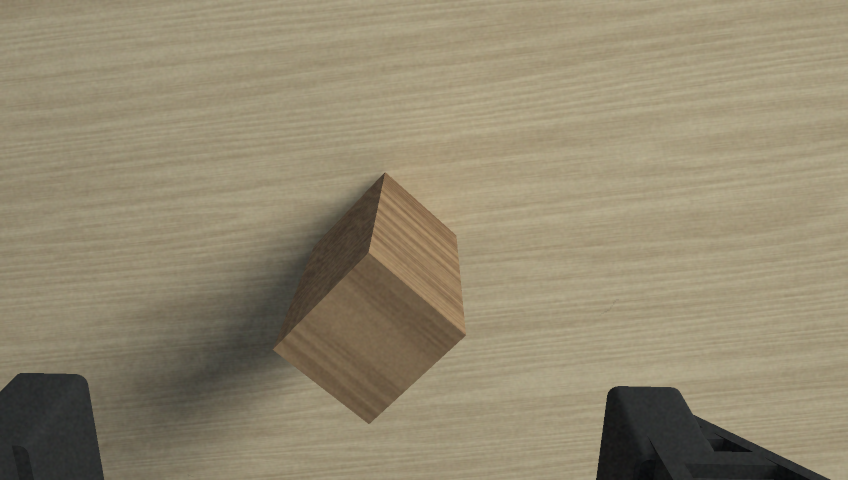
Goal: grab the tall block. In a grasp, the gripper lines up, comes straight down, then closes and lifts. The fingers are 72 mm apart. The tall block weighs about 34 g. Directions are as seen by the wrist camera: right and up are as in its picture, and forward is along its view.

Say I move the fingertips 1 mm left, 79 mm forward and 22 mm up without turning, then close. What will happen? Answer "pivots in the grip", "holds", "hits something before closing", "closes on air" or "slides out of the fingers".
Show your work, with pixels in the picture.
Open fingertips: (235, 263) and (521, 269)
Their height above the table: 35 mm
Way in: clear.
The fingers overlap it by 27 mm from their tips.
Width at the pads: 41 mm
Once gripped, the pads press on it about 10° from head-on.
Weight: about 34 g
Center of mass: (378, 284), 7 mm horizontally from the middle of where it's gripped
The pads can hold that.
Answer: holds

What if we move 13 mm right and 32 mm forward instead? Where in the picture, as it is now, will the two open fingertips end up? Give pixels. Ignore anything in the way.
(240, 387) and (626, 396)

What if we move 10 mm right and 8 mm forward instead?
(186, 418) and (653, 428)
